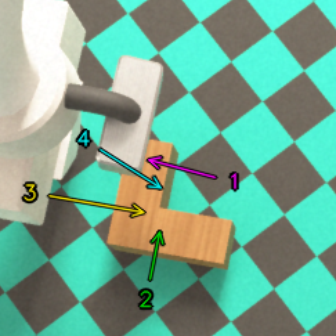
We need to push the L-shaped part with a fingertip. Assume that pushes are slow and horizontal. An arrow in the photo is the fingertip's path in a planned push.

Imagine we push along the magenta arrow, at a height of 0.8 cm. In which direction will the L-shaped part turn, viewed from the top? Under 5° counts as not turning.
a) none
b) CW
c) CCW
c
